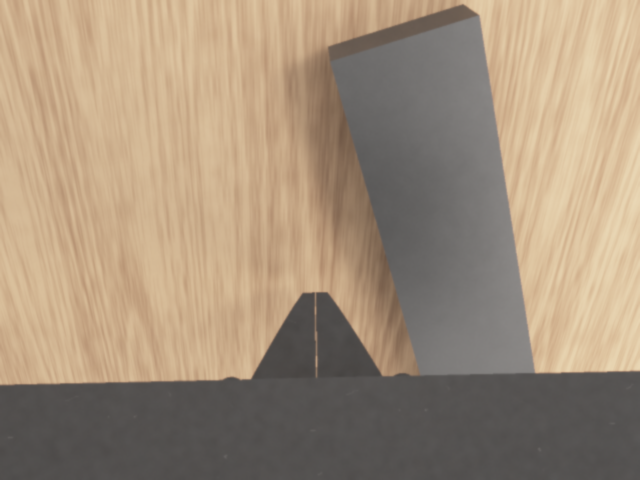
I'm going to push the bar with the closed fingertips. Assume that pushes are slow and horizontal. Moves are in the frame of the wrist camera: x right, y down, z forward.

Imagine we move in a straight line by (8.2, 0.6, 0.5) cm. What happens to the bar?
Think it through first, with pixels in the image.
The push goes from (315, 303) to (577, 320).
In the image, it goes mostly right.
The center of mass is at (448, 252). Projected to the push's height, it's at (450, 257).
The push's line passes below the center of mass.
Pushing right, below the center of mass, turns it counterclockwise.
Answer: It slides, and turns counterclockwise by about 40° (seen from above).
